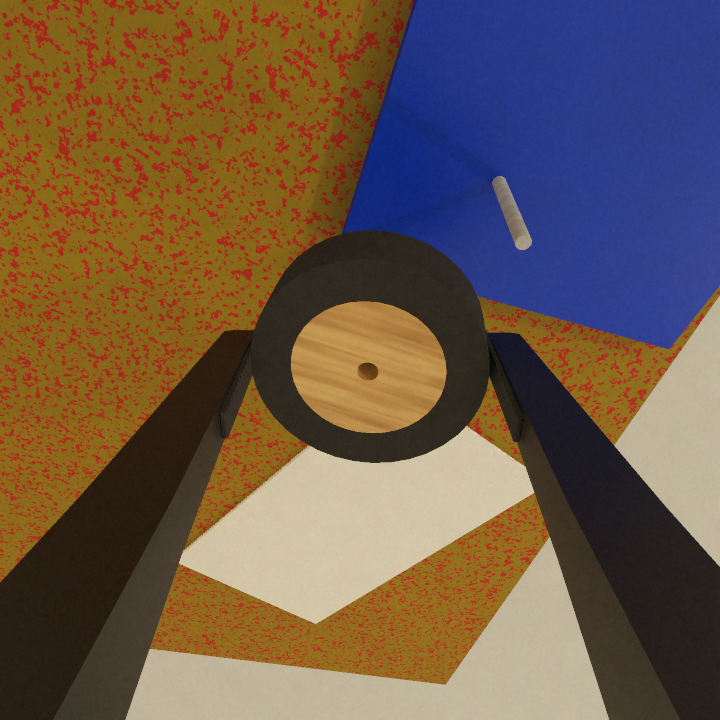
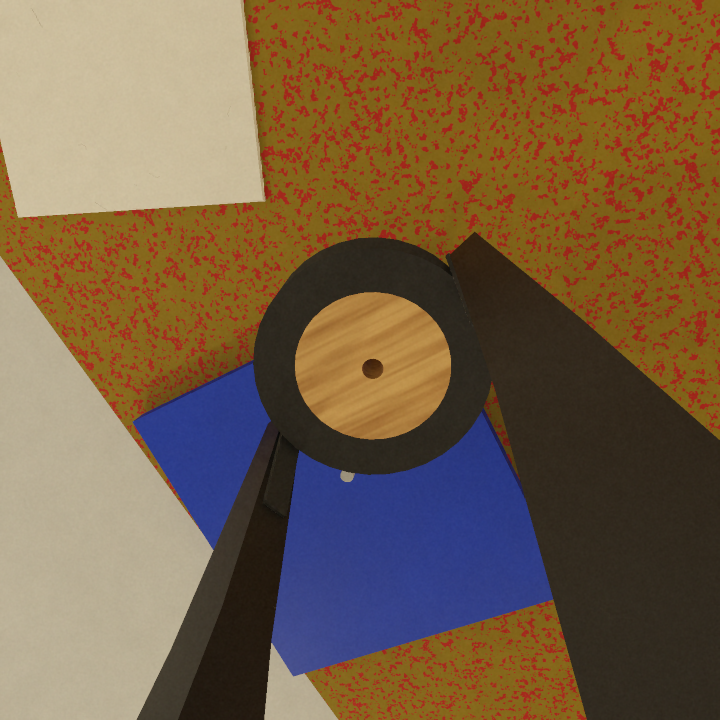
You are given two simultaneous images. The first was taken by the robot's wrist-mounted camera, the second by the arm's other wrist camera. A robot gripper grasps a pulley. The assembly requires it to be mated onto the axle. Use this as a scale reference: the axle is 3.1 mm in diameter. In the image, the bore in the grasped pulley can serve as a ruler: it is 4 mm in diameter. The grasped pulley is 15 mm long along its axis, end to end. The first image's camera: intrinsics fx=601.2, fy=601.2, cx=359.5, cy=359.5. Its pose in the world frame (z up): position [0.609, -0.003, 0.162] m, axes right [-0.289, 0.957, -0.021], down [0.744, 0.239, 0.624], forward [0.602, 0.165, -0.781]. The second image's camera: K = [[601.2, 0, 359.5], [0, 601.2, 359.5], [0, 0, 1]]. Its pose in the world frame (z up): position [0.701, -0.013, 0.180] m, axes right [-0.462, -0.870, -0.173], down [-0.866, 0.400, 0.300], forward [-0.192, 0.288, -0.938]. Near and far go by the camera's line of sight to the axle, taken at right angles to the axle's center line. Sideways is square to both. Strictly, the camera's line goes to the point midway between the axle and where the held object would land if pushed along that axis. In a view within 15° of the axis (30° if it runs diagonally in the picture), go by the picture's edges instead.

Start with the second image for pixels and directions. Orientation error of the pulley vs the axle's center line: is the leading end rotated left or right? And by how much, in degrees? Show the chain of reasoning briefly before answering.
Leading end at (373, 344)
10 mm back along its center line: (372, 360)
If it were straight, that would be at (365, 358)
The difference has a component of 7.4 px right
At about 5.18 px/mm, that's 7.4 / 5.18 = 1.4 mm
Its back end leans asin(1.4 / 10) = 8° that way, so its leading end points left
Final answer: Left, 8°
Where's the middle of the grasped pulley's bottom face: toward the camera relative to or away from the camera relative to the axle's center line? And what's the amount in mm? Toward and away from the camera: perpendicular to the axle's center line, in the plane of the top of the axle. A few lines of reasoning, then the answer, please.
The second image: leading end at (373, 344), axle at (346, 476)
The first image: leading end at (374, 332), axle at (523, 242)
Let g be the gap along the axis, d the offset away from the second image's camera, and s the offset to the right in the second image
s ≈ -6.6 mm
In the second image it looks -27.1 mm out along the axis: 0.51 g + 0.86 d + 0.04 s = -27.1
In the first image it looks -33.7 mm across the axis (right is positive): 1.0 d + 0.09 s = -33.7
Solving: g = 3.2 mm, d = -33.1 mm
Final answer: Toward, 33.1 mm
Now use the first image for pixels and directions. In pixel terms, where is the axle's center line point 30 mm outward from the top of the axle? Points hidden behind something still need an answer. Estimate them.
(561, 335)
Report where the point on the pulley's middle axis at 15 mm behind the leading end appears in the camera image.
(367, 371)
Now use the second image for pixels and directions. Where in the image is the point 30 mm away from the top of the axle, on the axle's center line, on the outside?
(315, 553)
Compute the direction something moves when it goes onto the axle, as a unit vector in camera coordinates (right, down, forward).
[0.17, -0.30, 0.94]
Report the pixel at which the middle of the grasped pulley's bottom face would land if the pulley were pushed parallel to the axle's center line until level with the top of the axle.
(375, 339)
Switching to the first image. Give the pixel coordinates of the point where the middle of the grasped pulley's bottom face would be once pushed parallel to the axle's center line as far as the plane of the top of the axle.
(374, 322)
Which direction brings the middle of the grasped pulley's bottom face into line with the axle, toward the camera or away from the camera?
Toward
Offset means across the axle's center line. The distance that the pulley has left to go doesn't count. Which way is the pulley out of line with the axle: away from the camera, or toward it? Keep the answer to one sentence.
It is out of line away from the camera.
